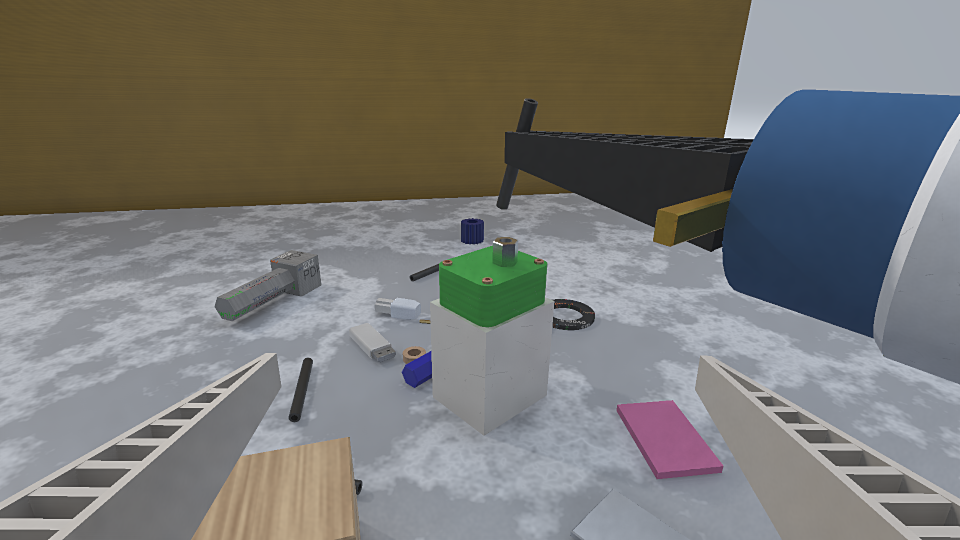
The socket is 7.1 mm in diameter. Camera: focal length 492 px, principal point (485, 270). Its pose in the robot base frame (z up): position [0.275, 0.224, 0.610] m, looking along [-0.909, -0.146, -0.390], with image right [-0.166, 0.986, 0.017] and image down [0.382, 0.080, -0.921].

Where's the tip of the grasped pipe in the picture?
(502, 206)
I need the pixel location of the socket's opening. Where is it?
(505, 240)
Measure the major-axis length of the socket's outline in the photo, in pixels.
13 px
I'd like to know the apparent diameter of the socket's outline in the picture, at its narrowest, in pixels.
4 px
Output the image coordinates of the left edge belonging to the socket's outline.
(499, 240)
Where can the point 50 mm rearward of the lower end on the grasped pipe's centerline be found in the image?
(526, 118)
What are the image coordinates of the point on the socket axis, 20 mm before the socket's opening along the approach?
(506, 205)
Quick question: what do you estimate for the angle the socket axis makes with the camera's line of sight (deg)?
71 degrees
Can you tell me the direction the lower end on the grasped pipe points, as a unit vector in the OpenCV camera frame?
[-0.22, 0.77, 0.60]
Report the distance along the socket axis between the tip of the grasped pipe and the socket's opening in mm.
18.7 mm
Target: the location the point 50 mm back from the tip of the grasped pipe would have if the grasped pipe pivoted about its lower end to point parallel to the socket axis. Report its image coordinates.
(505, 110)
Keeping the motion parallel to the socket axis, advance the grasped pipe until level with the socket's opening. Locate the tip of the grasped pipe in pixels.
(501, 238)
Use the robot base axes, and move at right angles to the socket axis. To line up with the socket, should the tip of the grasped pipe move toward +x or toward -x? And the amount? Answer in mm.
+x, 2.3 mm
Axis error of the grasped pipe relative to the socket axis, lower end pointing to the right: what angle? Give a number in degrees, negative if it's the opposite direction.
-12
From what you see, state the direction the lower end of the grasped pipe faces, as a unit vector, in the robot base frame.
[-0.21, -0.24, -0.95]
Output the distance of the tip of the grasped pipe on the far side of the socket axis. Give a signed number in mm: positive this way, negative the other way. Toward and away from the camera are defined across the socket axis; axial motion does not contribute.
2.6
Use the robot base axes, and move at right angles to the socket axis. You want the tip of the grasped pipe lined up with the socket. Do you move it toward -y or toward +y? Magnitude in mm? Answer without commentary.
+y, 2.9 mm
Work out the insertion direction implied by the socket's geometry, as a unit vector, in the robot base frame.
[0.00, 0.00, -1.00]
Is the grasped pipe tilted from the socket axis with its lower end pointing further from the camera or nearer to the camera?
Further
